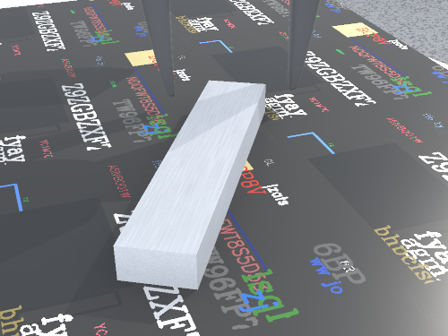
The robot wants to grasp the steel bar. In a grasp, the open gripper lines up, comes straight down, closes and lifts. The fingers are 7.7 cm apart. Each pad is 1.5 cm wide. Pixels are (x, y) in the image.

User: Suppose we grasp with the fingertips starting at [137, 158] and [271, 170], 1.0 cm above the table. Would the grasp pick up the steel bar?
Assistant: Yes.
